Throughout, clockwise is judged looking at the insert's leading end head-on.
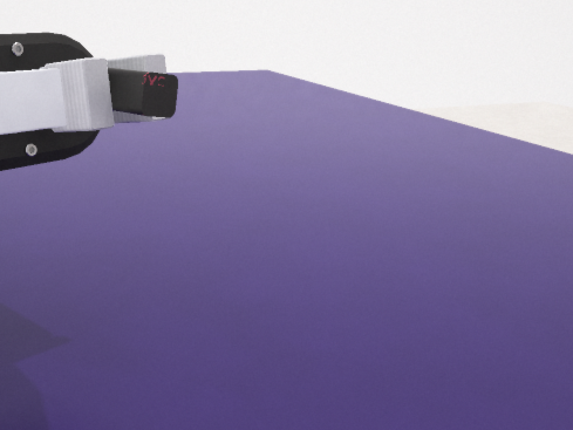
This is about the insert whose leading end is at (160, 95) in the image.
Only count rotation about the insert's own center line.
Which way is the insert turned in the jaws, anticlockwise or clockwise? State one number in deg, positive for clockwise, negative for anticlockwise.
9
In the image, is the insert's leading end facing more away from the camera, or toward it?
toward
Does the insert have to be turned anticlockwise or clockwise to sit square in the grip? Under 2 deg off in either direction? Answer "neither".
anticlockwise
